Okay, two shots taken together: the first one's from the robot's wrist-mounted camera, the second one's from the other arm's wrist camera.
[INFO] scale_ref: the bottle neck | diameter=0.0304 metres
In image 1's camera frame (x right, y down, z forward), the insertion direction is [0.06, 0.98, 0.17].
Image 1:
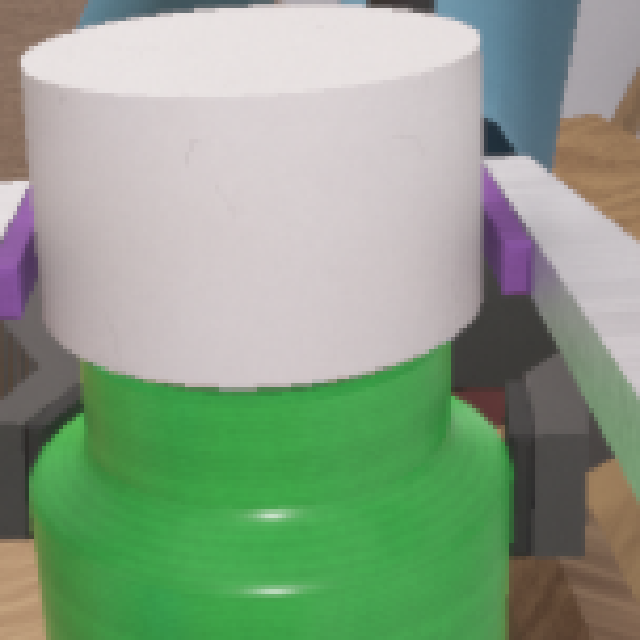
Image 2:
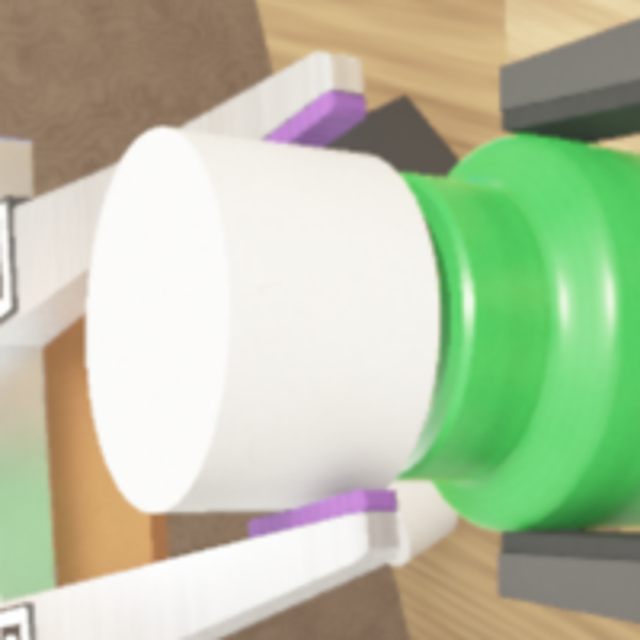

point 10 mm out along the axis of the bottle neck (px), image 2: (293, 323)
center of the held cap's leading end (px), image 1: (262, 298)
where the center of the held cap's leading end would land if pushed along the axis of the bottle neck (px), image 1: (264, 329)
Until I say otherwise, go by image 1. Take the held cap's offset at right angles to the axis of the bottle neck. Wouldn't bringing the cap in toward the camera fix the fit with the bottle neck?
No
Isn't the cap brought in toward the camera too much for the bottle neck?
Yes
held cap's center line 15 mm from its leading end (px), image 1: (253, 115)
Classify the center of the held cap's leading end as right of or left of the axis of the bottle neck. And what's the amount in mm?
0.0 mm
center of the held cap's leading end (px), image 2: (348, 333)
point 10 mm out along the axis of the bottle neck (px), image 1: (257, 202)
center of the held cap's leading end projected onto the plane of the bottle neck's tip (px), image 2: (372, 334)
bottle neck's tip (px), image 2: (384, 328)
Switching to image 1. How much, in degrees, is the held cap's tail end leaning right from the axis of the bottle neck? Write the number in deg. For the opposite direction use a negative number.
0
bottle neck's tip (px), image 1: (262, 318)
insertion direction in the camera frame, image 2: [0.83, -0.01, 0.56]
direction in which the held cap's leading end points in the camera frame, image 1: [0.06, 0.98, 0.17]
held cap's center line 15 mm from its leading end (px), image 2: (207, 325)
